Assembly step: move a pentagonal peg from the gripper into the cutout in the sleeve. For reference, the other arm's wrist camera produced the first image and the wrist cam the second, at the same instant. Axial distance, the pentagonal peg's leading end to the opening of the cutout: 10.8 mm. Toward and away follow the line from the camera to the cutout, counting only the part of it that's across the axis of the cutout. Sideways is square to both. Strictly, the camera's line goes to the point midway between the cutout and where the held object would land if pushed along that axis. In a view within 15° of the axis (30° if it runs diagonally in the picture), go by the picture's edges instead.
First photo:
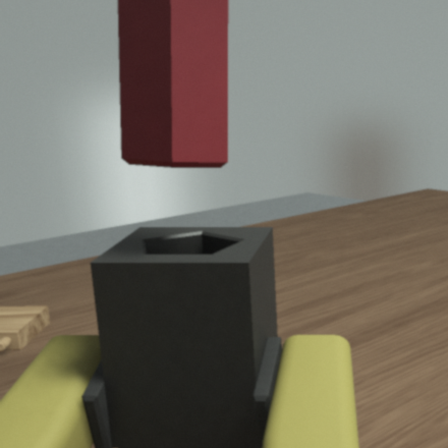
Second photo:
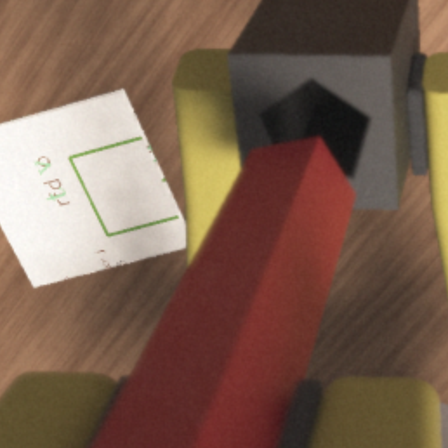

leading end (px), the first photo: (176, 165)
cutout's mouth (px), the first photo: (189, 243)
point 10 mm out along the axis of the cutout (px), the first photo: (183, 169)
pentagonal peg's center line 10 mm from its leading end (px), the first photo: (175, 86)
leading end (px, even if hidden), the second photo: (298, 185)
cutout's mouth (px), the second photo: (315, 134)
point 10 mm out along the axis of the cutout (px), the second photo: (301, 167)
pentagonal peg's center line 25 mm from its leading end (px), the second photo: (266, 265)
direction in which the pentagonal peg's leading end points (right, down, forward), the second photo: [-0.02, -0.42, 0.91]
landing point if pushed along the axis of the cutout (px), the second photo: (313, 148)
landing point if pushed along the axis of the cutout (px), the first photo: (182, 246)
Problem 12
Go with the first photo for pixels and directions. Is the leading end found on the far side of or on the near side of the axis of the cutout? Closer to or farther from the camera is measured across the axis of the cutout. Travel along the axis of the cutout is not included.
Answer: near side
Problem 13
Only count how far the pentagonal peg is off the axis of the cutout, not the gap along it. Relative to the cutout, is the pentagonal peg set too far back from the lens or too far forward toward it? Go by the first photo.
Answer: Too far forward toward the lens, 2 mm.
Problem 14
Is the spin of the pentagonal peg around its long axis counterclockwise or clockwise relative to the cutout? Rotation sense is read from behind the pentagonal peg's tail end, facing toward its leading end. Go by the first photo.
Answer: clockwise
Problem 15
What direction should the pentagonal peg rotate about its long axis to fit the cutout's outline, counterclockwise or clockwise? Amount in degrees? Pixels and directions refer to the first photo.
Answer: 25° counterclockwise
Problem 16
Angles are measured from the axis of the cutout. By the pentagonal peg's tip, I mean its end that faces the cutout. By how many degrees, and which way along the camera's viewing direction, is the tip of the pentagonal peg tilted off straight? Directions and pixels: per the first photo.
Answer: 5° toward the camera
